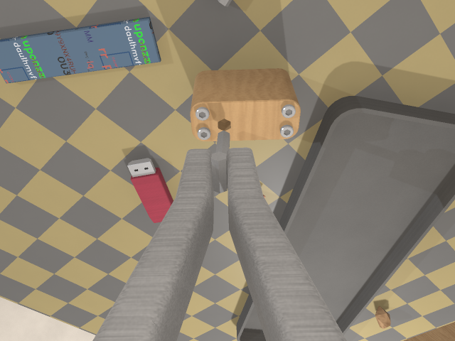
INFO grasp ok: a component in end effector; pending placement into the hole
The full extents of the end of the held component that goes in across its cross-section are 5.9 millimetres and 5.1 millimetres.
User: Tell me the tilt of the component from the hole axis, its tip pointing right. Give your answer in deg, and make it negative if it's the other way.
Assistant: +2.7
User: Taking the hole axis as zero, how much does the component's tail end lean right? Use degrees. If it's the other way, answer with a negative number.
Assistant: -2.7
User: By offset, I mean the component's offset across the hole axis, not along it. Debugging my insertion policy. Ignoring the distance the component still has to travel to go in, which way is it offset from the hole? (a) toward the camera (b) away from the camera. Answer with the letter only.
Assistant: b
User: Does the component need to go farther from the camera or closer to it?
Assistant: Closer to the camera, by 2.7 mm.
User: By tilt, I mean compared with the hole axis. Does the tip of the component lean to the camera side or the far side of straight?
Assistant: It leans to the far side, by 2.2°.
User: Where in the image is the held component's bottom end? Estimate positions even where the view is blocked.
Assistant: (224, 135)
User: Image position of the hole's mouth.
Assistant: (224, 125)
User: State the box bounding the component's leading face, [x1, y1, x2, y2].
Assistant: [218, 130, 229, 141]
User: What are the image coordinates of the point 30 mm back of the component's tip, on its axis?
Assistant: (220, 177)
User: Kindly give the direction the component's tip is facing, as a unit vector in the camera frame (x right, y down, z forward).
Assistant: [0.04, -0.60, 0.80]
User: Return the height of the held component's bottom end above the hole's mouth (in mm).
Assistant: 4.4 mm
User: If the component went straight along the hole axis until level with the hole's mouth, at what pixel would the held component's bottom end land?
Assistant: (223, 130)
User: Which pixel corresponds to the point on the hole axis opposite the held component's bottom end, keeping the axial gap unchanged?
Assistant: (224, 130)
